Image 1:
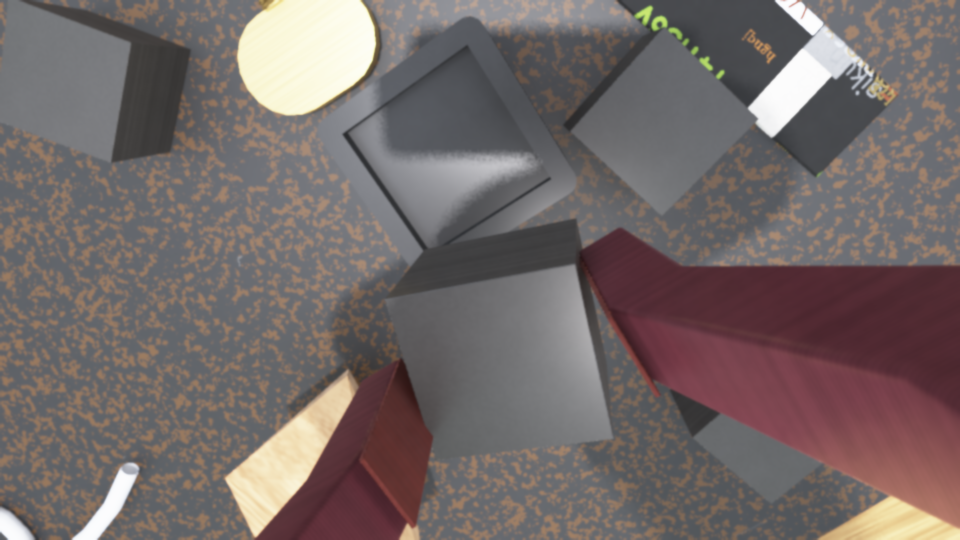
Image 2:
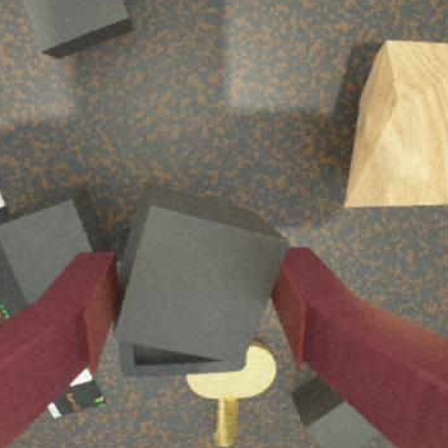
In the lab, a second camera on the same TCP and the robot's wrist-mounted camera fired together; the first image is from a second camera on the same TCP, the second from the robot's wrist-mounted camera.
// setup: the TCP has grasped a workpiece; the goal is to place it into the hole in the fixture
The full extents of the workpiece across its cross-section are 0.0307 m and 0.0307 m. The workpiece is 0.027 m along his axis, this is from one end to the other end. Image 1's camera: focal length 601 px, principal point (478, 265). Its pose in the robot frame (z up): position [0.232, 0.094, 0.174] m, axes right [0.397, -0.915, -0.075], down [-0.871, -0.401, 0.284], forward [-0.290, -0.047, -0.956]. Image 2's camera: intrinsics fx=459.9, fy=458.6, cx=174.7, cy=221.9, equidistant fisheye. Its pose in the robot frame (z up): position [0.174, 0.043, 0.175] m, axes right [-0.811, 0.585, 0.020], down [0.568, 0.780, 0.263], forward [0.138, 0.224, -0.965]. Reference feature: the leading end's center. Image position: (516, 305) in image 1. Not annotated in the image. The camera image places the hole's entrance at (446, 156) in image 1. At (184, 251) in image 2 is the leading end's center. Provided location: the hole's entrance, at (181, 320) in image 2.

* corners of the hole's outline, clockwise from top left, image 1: (341, 134), (467, 44), (551, 179), (427, 257)
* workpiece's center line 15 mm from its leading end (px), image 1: (508, 337)
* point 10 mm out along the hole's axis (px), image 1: (440, 161)
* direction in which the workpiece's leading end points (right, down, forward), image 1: [0.16, -0.32, 0.93]
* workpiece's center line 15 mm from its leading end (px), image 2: (192, 271)
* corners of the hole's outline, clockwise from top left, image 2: (126, 276), (232, 270), (232, 360), (134, 365)
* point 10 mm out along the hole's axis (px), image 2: (182, 335)
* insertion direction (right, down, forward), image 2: [-0.02, -0.26, 0.96]
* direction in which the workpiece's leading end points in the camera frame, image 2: [-0.11, -0.26, 0.96]
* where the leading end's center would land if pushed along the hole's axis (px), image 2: (181, 229)
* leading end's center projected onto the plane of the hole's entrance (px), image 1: (517, 274)

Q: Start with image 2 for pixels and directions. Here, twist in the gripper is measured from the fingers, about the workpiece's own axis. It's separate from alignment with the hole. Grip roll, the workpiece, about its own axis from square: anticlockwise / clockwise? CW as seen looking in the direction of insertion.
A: clockwise

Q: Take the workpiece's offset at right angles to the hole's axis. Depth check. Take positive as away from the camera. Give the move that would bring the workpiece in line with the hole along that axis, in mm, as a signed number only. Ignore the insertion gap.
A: +31.9

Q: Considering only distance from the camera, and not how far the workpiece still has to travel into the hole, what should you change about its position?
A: Move it farther from the camera

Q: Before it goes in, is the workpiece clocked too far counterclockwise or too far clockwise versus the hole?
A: clockwise

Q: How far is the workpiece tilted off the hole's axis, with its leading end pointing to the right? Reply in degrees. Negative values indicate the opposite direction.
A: -5

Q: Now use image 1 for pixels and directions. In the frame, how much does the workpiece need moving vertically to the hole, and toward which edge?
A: 27.4 mm, toward the top edge

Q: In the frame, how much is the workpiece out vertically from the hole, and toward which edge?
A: 27.4 mm, toward the bottom edge
